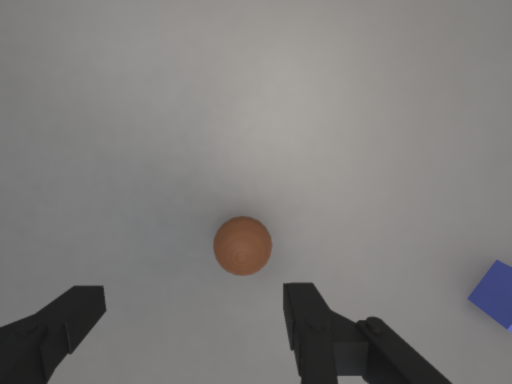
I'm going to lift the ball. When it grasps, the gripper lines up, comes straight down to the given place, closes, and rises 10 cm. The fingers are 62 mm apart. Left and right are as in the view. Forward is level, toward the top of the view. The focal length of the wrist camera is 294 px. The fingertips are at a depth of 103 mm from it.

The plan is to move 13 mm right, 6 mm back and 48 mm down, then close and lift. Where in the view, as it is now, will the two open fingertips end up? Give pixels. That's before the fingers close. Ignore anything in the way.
[177, 256] and [298, 255]

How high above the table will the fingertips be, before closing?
30 mm

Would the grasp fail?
Yes.

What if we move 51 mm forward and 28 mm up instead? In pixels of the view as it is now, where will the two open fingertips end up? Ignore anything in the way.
[18, 160] and [300, 158]

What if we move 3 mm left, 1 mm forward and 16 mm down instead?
[115, 273] and [270, 271]

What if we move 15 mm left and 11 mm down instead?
[79, 282] and [240, 280]

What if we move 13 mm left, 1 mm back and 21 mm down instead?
[98, 273] and [246, 271]

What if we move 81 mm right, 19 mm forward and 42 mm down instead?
[314, 212] and [442, 211]

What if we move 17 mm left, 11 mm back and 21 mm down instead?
[91, 293] and [237, 291]
